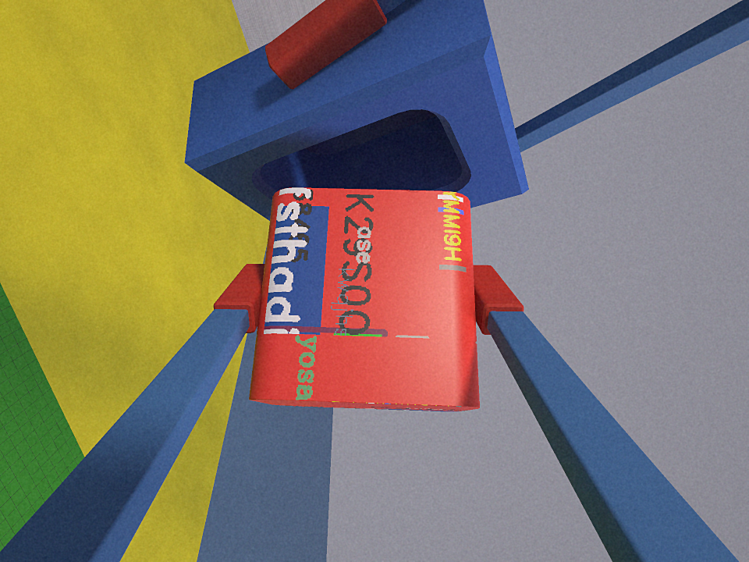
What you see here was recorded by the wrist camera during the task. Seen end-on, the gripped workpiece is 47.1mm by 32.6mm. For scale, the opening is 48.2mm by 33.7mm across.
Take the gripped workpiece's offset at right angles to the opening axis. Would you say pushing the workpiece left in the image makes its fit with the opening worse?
No

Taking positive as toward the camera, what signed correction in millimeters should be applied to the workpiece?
+3 mm

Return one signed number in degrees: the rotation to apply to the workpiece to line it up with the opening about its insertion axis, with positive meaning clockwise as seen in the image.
-25

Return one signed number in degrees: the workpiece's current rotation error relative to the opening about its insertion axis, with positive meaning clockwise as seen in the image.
25

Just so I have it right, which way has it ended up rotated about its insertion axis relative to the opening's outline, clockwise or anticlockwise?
Clockwise

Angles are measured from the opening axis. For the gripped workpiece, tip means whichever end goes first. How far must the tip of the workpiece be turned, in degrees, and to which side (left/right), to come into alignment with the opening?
6 degrees, left

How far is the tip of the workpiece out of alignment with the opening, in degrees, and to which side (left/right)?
6 degrees, right

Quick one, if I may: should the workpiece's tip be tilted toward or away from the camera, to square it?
Away

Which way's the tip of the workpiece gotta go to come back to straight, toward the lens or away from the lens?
Away

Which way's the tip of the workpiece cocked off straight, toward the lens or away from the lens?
Toward
